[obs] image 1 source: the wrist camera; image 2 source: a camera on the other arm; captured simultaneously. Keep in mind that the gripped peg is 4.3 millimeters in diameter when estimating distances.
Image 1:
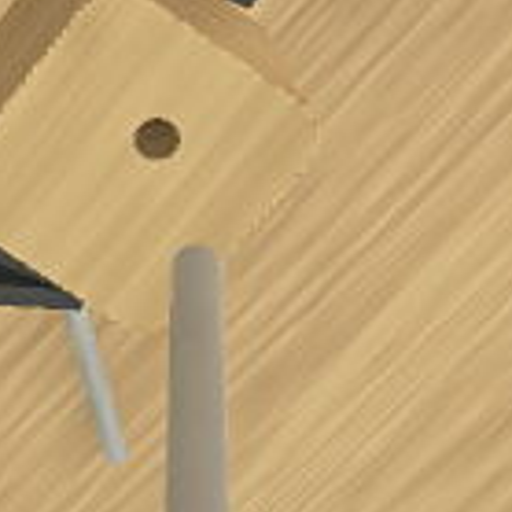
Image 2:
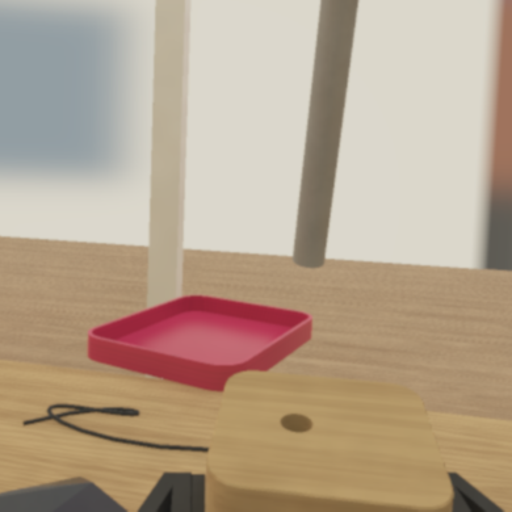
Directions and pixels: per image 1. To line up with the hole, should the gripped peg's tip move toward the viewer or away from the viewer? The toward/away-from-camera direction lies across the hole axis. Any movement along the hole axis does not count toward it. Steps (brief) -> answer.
Image 1: tip at (196, 266), hole at (156, 139)
Image 2: tip at (308, 260), hole at (296, 422)
Let g be the gap along the axis, d the offset away from image 1's camera, and s the offset to the right in image 1
s ≈ 0.0 mm
In image 1 it looks 11.3 mm out along the axis: 0.43 g + 0.9 d = 11.3
In image 2 it looks 20.5 mm out along the axis: 0.84 g + 0.44 d + 0.32 s = 20.5
Solving: g = 23.8 mm, d = 1.2 mm
Answer: Toward
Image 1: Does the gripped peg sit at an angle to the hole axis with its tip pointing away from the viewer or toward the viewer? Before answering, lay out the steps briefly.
Tip at (196, 266)
30 mm back along its center line: (197, 466)
If it were straight, that would be at (264, 481)
The difference has a component of 28.9 px toward the viewer
At about 12.53 px/mm, that's 28.9 / 12.53 = 2.3 mm
Its tail end leans asin(2.3 / 30) = 4° that way, so its tip points away from the viewer
Answer: Away
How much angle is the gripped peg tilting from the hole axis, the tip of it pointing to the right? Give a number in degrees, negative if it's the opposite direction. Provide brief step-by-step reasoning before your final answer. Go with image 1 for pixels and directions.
Tip at (196, 266)
30 mm back along its center line: (197, 466)
If it were straight, that would be at (264, 481)
The difference has a component of 59.8 px to the left
At about 14.61 px/mm, that's 59.8 / 14.61 = 4.1 mm
Its tail end leans asin(4.1 / 30) = 8° that way, so its tip points to the right
Answer: 8
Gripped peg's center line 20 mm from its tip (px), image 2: (325, 114)
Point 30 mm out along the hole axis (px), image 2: (305, 217)
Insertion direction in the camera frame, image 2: [0.00, 0.98, 0.21]
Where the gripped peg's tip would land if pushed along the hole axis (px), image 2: (301, 419)
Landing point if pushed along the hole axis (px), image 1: (159, 149)
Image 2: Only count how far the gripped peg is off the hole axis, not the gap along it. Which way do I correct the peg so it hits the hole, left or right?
left
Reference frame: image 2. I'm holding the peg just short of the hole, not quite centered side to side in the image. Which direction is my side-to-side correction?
Leftward.
